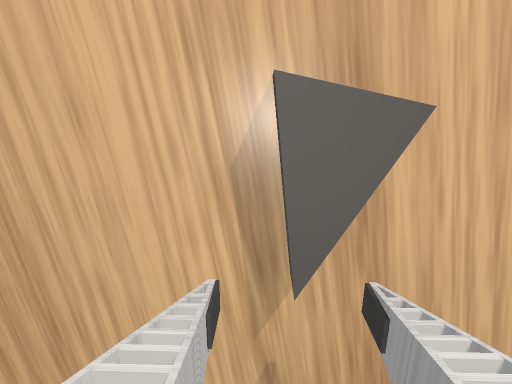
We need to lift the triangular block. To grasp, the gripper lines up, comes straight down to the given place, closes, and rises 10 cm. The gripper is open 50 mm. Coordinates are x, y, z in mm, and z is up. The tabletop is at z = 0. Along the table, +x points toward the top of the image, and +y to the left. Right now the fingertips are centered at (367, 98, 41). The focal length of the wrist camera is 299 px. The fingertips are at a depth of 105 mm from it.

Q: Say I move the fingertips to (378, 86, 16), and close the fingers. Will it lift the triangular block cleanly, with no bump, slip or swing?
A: Yes.
